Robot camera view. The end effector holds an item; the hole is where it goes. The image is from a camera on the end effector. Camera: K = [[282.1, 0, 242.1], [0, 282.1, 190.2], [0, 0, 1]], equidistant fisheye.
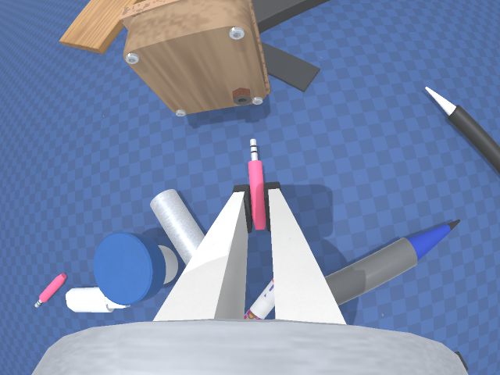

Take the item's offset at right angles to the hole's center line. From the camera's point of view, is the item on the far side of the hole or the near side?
The far side
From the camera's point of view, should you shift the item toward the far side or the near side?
The near side
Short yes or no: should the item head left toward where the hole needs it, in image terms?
Yes
